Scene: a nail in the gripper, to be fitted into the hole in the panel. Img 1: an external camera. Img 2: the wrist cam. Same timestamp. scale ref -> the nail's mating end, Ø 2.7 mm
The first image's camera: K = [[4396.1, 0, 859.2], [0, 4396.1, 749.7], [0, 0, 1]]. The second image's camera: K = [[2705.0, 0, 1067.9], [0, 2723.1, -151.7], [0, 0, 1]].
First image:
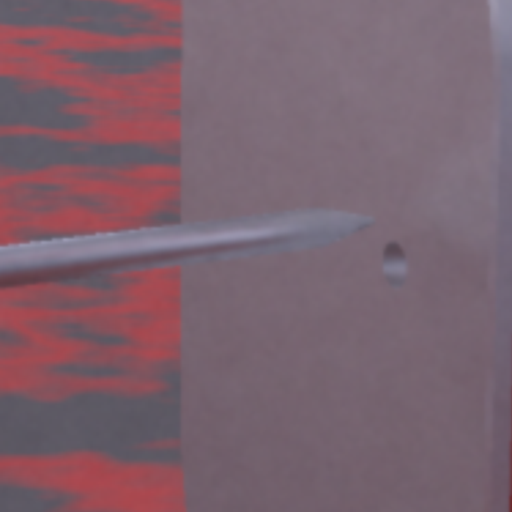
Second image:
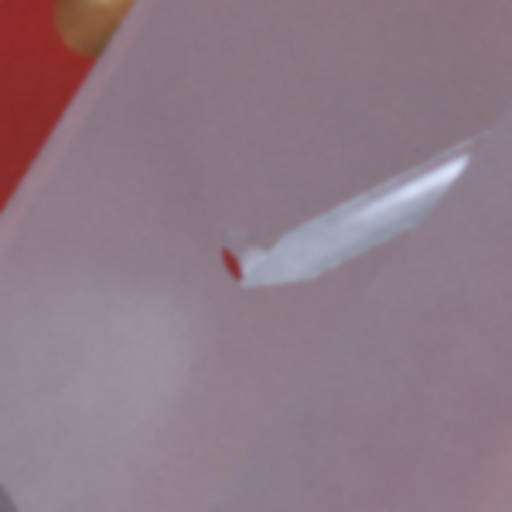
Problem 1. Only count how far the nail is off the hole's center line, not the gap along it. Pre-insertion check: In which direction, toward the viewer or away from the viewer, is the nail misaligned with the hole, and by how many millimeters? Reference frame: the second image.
Toward the viewer, 3.1 mm
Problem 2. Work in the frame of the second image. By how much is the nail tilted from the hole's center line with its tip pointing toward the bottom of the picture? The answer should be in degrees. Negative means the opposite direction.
-2
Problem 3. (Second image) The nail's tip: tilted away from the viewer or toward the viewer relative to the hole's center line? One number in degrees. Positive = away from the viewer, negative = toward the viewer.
-4
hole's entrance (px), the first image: (394, 265)
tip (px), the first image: (374, 220)
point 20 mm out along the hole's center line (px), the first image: (135, 290)
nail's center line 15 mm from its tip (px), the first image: (174, 245)
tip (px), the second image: (243, 284)
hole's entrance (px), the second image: (244, 258)
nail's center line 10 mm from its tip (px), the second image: (382, 213)
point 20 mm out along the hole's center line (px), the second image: (506, 113)
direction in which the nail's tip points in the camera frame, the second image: [-0.84, 0.43, 0.34]
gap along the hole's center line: 1.9 mm
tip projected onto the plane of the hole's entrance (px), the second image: (219, 297)
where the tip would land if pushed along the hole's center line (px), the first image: (397, 218)
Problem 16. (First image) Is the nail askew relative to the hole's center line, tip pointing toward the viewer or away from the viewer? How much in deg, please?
4 degrees toward
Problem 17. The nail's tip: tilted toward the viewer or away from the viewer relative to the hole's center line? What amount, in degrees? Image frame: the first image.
4 degrees toward
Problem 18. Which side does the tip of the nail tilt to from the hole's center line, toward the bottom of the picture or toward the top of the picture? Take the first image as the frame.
up
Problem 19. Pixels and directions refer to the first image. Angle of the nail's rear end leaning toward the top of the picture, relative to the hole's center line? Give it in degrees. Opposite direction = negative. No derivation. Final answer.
-2
